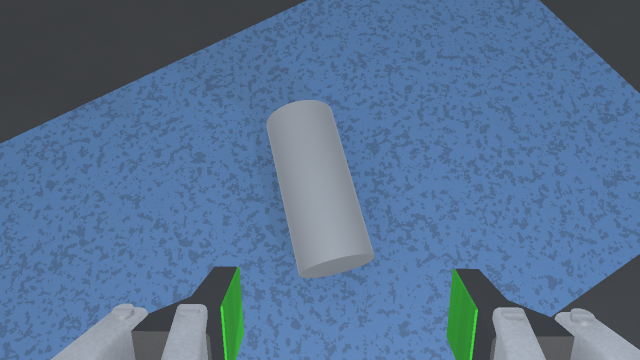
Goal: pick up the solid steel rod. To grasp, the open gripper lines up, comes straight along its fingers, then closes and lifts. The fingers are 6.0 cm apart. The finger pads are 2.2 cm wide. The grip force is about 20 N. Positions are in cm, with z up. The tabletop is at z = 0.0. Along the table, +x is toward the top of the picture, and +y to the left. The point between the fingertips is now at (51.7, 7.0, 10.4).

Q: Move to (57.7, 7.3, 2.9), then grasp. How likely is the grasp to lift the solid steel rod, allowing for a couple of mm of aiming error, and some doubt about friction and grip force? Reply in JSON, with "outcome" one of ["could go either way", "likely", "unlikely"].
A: {"outcome": "could go either way"}
